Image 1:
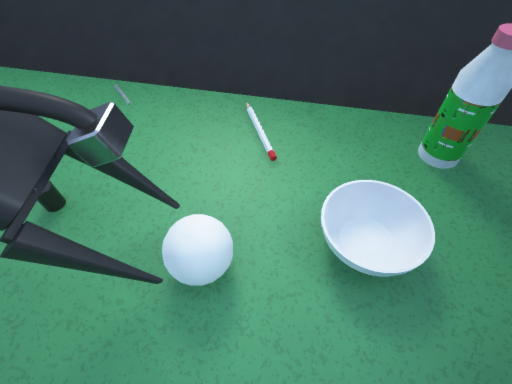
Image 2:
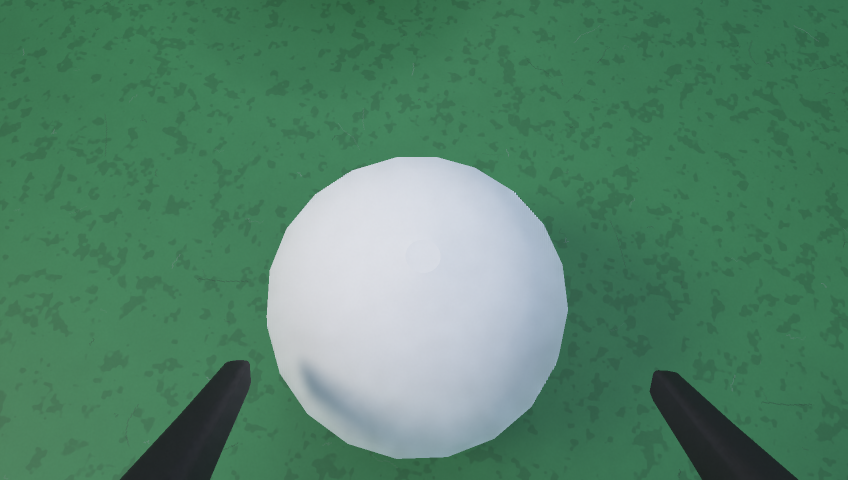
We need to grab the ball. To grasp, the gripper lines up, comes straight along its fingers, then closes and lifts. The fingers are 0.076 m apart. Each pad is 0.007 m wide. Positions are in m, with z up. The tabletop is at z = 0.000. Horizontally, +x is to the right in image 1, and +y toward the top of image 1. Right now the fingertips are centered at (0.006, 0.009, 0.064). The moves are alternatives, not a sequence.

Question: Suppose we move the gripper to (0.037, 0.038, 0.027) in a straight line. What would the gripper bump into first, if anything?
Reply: The ball

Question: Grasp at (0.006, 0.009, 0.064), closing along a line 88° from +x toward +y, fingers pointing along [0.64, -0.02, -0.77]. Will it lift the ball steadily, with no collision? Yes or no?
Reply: No

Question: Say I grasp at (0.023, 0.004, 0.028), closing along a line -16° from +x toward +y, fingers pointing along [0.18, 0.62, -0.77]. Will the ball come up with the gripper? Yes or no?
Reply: Yes

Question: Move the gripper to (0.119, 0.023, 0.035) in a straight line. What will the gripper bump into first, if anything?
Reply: Nothing

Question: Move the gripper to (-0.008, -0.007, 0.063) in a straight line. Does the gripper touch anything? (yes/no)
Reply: no
